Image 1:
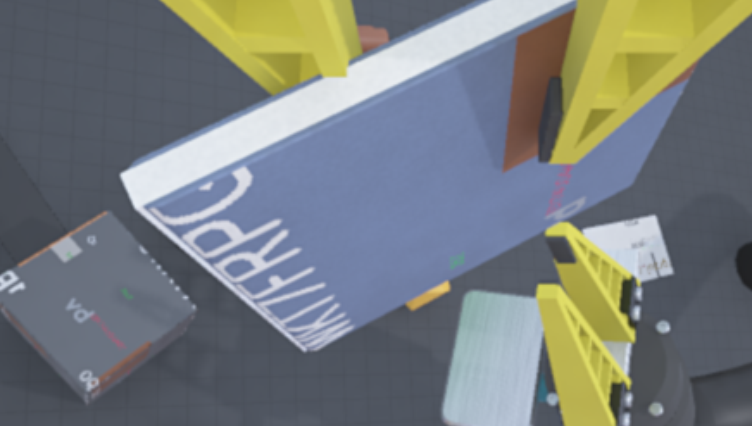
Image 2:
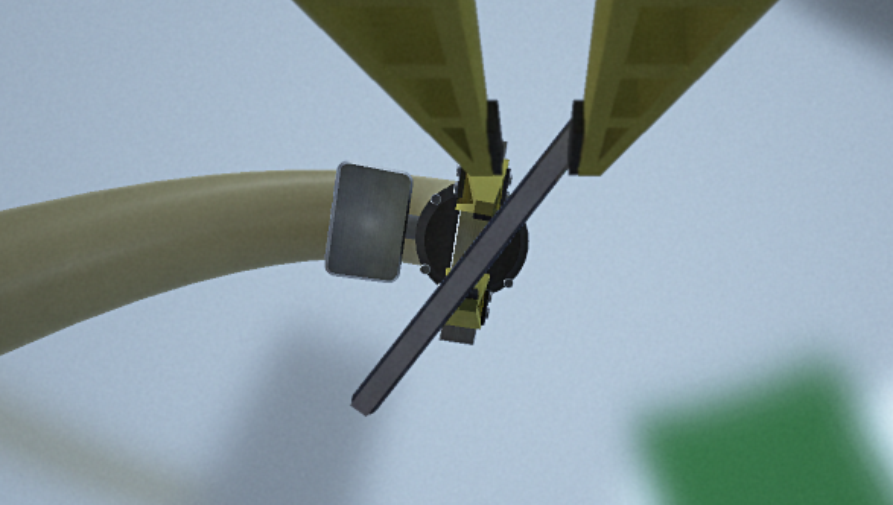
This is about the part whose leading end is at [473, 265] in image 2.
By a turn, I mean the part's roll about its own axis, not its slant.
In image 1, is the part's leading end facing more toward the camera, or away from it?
Away

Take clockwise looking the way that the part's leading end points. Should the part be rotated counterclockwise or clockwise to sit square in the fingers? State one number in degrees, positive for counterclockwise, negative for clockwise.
-28.7

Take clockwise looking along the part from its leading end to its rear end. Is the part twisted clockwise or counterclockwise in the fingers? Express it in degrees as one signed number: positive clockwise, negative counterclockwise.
28.7

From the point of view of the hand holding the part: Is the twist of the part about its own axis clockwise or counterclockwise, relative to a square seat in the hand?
Counterclockwise

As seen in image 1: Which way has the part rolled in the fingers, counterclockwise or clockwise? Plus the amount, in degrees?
Counterclockwise, 28.7°
